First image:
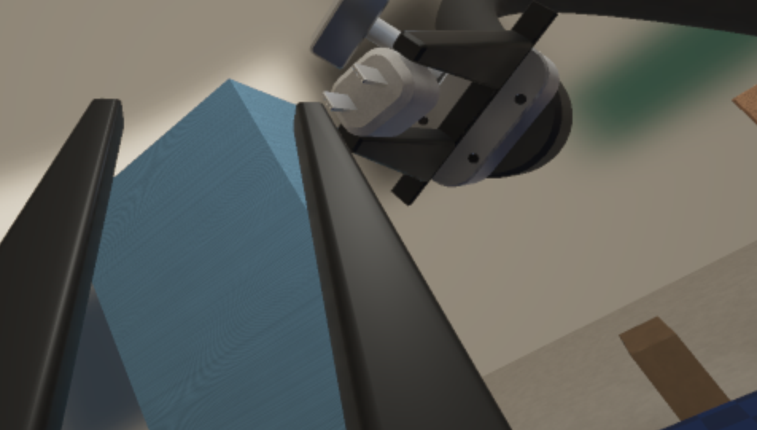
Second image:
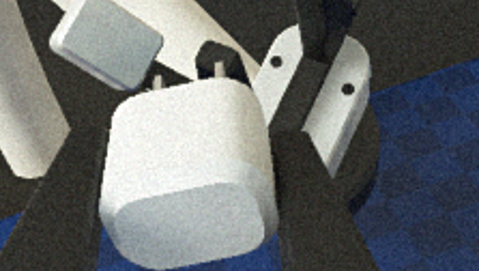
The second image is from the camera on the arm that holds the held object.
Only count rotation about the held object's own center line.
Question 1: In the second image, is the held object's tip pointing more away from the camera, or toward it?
away

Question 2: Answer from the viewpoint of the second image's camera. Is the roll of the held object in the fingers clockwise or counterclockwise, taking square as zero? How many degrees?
counterclockwise, 17°

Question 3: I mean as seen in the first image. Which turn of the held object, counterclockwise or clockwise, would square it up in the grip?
counterclockwise

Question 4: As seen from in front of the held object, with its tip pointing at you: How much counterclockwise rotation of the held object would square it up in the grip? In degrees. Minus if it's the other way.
17

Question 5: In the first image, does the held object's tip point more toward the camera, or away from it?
toward
